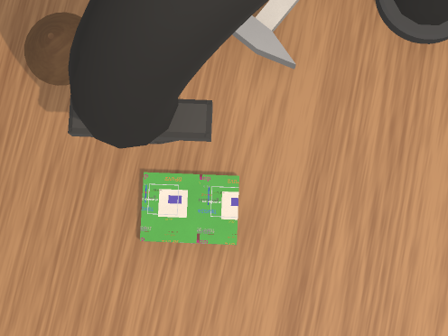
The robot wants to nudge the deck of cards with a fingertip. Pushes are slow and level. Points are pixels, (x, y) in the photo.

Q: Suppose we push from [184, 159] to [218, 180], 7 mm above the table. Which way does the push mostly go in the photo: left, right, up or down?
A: right

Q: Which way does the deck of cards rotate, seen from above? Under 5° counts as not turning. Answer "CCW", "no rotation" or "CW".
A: CW
